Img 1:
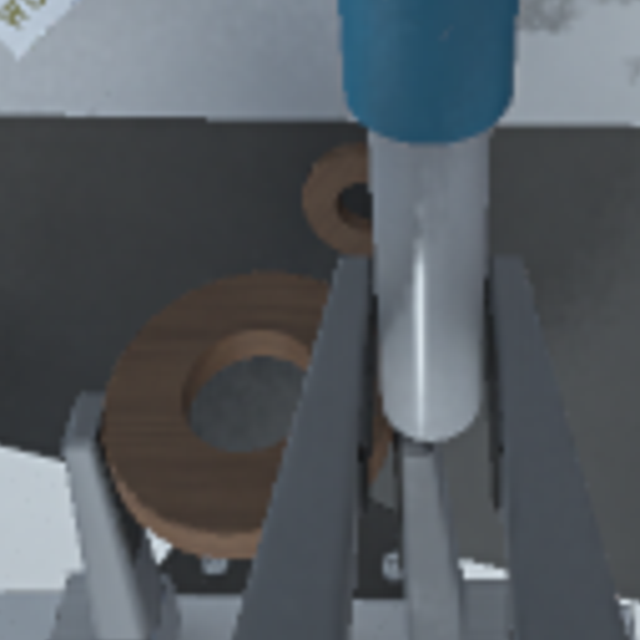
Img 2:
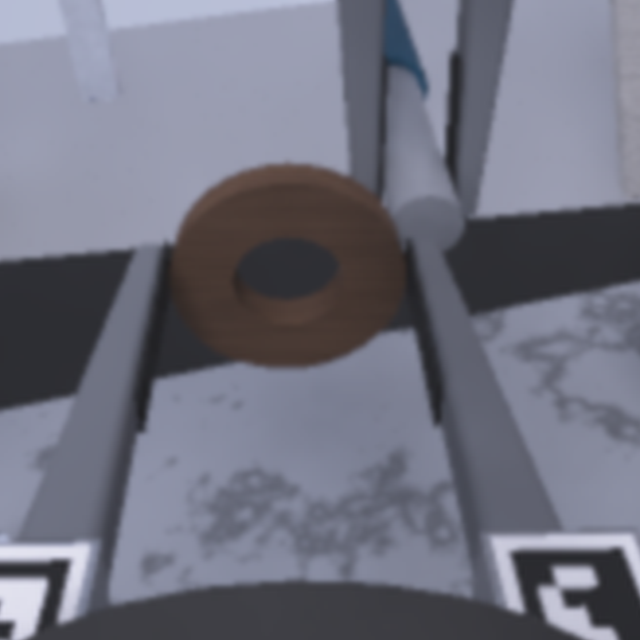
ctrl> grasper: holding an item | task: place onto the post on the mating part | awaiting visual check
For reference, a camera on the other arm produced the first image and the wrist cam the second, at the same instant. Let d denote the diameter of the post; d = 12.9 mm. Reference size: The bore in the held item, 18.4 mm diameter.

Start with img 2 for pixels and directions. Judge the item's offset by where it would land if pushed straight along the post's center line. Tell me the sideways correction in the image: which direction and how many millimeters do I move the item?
Right, 24.8 mm
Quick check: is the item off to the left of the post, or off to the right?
It's off to the left.
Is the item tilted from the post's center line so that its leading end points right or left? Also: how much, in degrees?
left, 0.5 deg
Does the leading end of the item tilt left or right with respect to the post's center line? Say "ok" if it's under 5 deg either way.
ok
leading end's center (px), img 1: (250, 387)
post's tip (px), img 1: (431, 394)
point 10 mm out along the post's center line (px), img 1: (431, 439)
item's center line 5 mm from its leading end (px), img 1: (254, 409)
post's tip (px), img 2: (427, 226)
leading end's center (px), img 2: (287, 258)
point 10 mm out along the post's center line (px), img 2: (437, 263)
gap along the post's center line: 4.0 mm
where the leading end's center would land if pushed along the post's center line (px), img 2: (287, 243)
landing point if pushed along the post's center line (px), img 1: (247, 369)
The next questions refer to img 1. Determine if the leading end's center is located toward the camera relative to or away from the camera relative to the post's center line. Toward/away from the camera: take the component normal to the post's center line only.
away
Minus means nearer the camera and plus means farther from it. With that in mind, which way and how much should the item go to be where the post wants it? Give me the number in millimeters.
-7.5 mm
